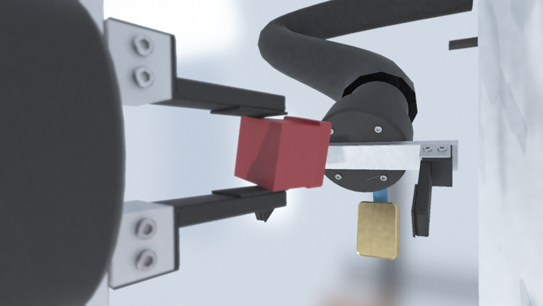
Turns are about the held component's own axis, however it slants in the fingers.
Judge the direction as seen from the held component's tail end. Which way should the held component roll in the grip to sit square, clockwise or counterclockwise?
counterclockwise

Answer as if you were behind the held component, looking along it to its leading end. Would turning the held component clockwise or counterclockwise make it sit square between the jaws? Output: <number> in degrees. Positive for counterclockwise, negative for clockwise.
12

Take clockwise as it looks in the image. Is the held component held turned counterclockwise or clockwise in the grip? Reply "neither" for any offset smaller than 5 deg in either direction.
clockwise

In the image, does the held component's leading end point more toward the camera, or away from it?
away

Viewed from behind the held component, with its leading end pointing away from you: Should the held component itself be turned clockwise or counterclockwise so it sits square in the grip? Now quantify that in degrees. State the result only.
counterclockwise, 12 deg
